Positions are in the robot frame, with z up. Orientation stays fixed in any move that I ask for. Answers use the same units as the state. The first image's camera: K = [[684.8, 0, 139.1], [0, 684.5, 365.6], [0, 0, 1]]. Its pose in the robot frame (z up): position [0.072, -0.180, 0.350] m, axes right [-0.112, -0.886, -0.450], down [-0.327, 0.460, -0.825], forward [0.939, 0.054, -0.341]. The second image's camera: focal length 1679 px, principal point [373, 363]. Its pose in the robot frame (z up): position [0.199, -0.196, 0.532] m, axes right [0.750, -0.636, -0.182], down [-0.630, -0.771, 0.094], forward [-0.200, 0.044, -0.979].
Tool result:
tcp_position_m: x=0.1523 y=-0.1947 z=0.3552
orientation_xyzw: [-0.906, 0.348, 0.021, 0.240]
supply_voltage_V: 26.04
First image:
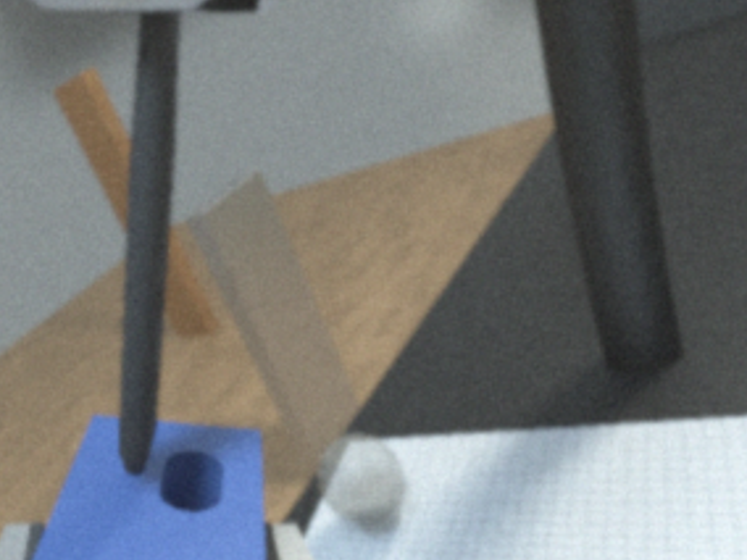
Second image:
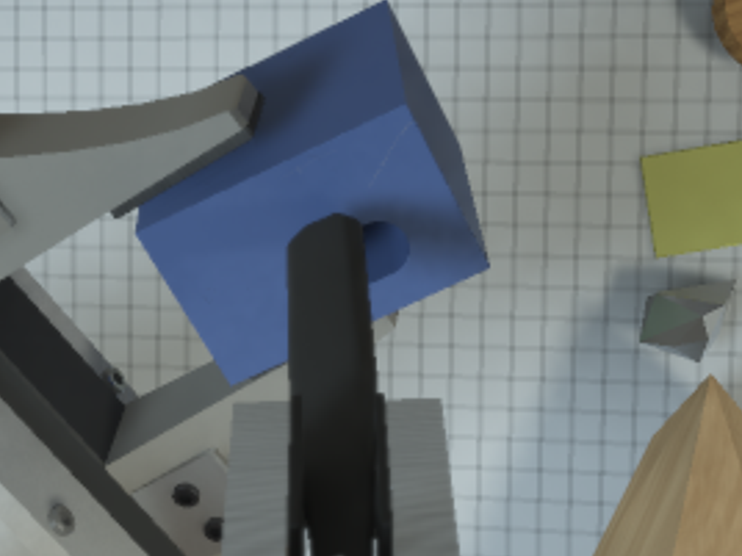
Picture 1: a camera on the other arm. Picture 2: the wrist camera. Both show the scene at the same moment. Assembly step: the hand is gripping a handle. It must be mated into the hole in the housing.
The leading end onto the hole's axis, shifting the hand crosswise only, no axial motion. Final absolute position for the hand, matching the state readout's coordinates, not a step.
x=0.1516 y=-0.2018 z=0.3514
